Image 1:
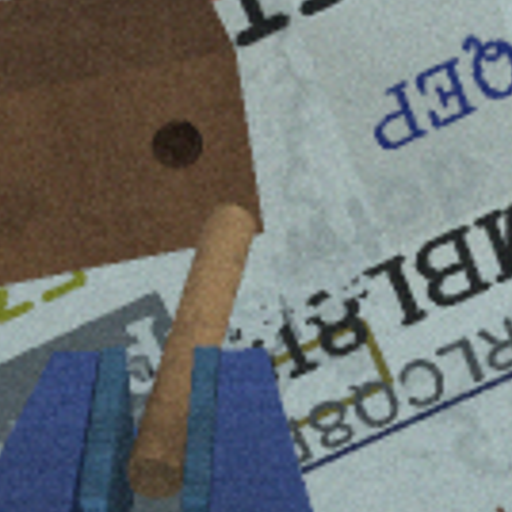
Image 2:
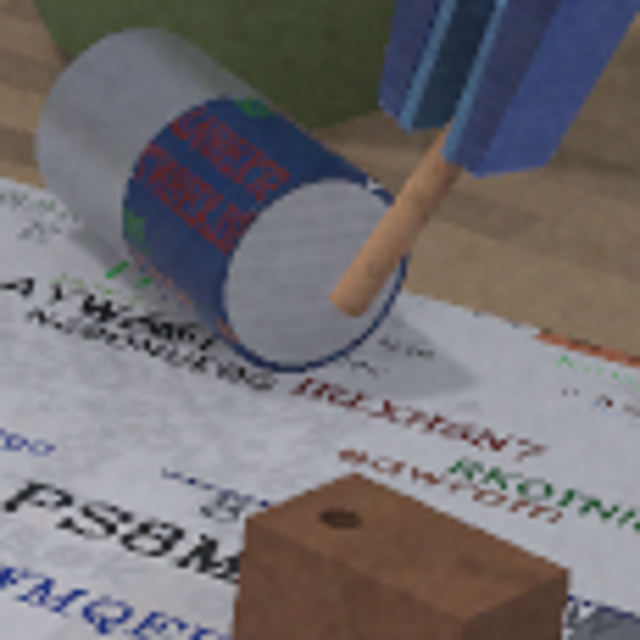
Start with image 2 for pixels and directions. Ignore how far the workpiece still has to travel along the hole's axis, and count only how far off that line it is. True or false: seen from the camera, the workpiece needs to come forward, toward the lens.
False
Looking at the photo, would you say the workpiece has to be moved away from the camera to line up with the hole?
Yes
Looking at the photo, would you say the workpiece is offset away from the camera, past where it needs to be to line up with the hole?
No
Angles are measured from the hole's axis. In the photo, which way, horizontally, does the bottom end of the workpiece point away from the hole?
Left
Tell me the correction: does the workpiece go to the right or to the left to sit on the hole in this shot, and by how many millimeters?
To the right, 2.9 millimeters
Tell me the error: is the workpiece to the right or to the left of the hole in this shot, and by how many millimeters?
To the left, 2.9 millimeters
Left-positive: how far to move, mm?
-2.9 mm
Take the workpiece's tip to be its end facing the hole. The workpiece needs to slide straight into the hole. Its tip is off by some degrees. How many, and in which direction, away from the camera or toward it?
3 degrees, away from the camera.
